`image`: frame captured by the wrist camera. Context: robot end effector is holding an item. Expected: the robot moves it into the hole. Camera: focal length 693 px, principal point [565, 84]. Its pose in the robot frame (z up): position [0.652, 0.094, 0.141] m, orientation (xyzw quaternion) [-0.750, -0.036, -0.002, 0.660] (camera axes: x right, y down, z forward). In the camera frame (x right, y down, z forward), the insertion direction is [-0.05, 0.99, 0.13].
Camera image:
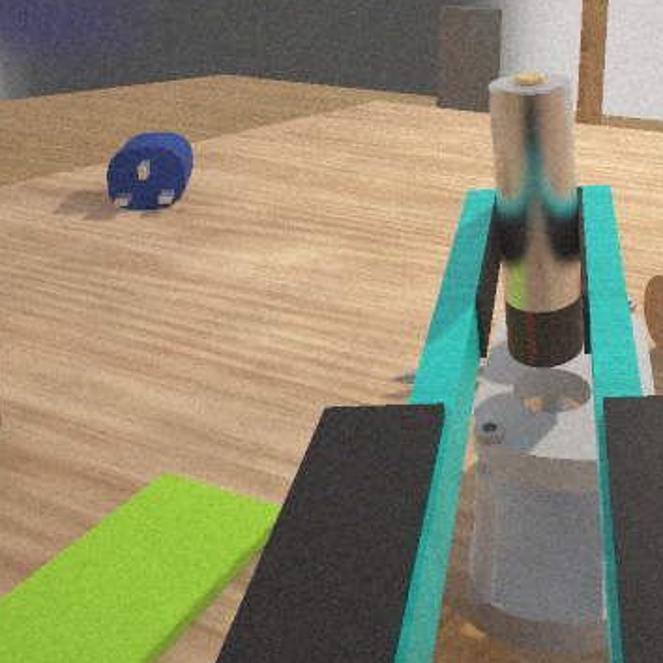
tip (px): [546, 344]
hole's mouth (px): [552, 389]
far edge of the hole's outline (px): [553, 368]
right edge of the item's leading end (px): [584, 343]
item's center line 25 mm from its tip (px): [540, 249]
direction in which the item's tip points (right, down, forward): [0.05, 0.97, 0.24]
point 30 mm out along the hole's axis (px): [558, 271]
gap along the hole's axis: 12 mm
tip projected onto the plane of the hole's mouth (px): [543, 390]

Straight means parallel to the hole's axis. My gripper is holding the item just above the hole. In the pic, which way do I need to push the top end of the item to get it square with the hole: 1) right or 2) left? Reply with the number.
1

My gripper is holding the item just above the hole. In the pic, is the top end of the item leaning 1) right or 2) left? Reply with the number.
2

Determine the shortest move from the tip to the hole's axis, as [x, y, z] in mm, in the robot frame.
[2.1, 0.7, 0.0]

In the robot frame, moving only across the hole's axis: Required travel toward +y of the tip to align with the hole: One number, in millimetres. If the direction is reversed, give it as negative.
1

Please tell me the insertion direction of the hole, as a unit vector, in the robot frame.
[0.00, 0.00, -1.00]

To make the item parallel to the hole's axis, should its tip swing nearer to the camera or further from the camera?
nearer

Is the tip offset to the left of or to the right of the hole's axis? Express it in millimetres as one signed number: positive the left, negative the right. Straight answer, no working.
2

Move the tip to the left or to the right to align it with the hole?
right
